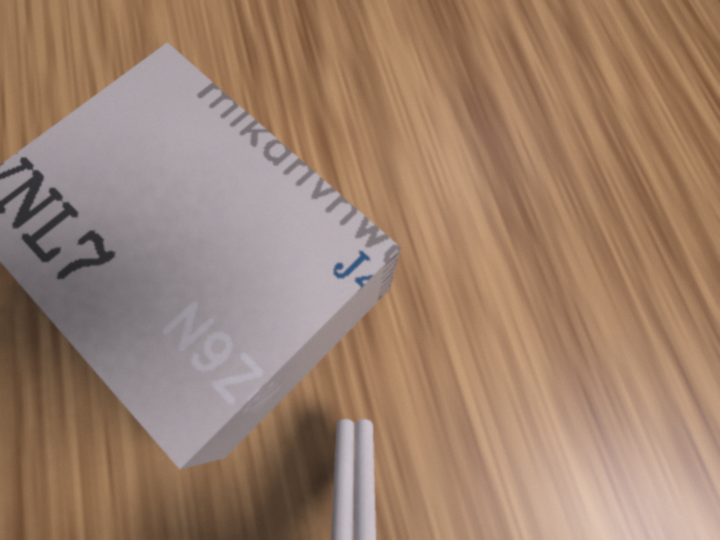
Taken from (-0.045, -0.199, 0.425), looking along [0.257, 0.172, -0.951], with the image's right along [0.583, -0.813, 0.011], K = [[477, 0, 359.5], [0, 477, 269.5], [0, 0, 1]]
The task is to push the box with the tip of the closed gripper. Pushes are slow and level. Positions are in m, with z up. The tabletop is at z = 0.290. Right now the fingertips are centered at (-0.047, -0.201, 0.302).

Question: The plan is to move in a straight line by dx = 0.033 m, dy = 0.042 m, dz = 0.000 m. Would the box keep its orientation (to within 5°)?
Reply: No.
